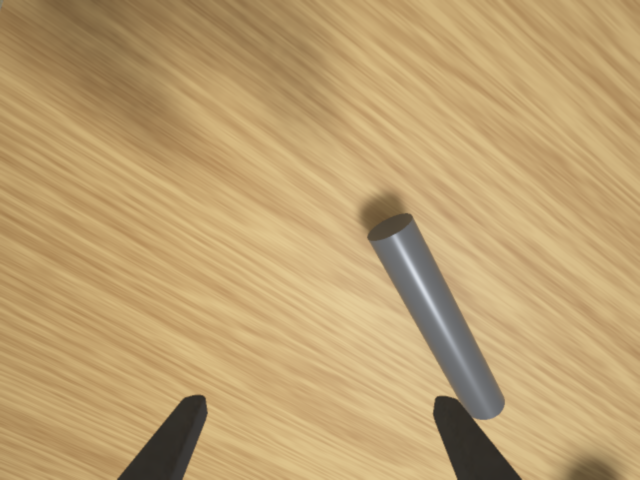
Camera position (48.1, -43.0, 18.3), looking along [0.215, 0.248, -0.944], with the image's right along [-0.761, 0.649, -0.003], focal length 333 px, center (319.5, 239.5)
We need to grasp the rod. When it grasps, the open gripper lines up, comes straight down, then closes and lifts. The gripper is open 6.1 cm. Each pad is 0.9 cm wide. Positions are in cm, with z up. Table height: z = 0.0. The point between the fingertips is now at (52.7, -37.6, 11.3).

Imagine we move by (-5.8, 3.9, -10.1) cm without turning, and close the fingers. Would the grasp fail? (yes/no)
yes
